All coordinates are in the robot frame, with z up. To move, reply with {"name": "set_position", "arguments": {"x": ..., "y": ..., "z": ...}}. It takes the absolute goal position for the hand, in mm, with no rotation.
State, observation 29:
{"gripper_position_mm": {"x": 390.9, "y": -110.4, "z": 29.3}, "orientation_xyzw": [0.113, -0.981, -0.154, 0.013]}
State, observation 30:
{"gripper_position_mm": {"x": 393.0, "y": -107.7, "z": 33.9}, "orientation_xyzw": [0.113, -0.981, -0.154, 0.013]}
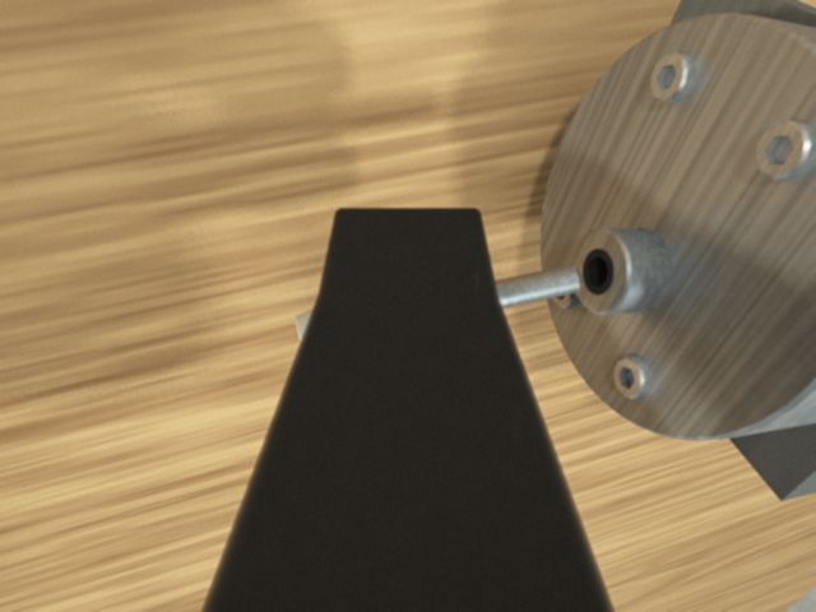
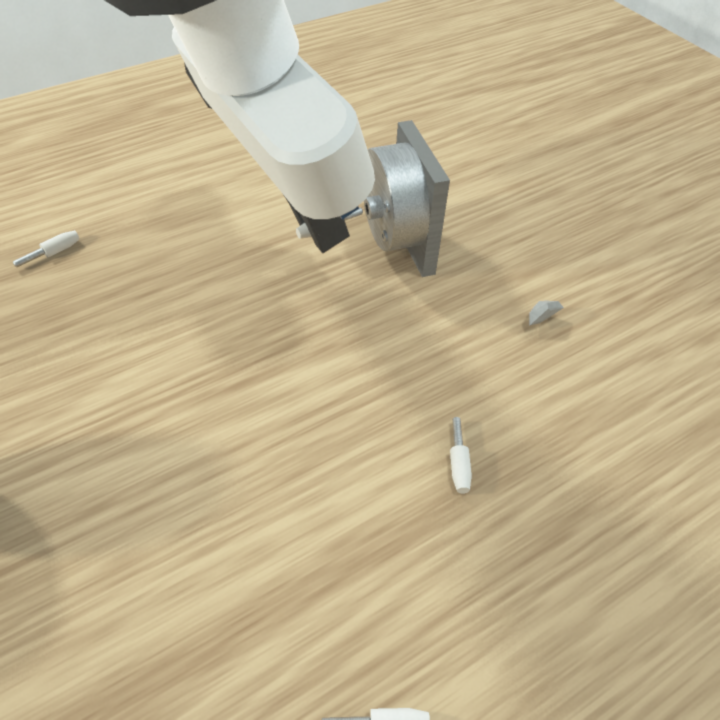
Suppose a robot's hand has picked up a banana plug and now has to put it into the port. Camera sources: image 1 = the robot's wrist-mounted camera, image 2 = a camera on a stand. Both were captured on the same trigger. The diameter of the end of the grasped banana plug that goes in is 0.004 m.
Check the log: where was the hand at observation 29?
{"x": 390.9, "y": -110.4, "z": 29.3}
